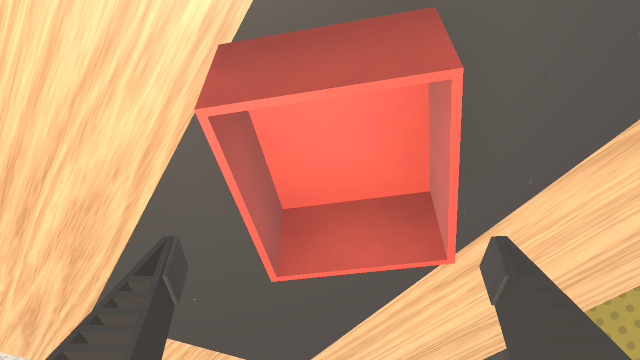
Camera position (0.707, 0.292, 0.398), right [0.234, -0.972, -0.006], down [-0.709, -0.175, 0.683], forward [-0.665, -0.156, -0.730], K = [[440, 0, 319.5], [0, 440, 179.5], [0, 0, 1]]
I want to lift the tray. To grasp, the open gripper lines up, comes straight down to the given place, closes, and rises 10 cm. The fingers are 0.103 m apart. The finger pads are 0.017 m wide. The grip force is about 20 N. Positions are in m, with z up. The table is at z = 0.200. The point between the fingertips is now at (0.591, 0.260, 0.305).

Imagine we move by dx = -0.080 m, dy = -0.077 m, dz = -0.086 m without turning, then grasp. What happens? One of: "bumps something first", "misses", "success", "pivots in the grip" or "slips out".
bumps something first
